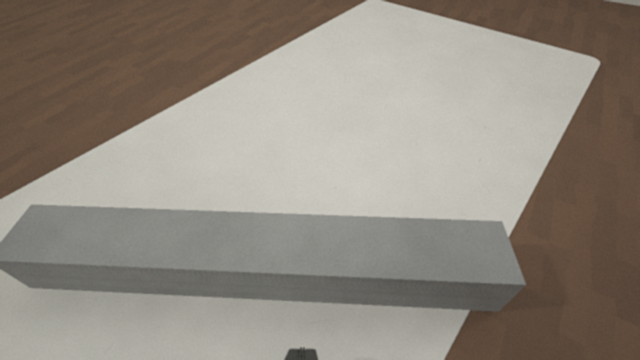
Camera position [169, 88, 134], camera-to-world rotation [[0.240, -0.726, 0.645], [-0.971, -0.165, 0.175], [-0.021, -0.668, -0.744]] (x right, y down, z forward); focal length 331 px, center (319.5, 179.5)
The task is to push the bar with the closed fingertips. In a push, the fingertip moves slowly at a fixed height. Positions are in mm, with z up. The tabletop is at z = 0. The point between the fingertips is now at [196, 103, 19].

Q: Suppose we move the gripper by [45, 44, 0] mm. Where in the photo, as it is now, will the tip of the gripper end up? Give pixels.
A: [232, 215]

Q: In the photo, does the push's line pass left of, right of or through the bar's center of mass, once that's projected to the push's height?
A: Through it

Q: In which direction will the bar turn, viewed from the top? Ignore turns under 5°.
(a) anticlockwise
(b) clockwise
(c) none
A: c

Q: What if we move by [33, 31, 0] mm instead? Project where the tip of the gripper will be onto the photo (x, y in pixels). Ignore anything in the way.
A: [251, 246]

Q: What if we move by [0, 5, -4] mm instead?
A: [288, 353]

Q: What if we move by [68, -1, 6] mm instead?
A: [347, 185]
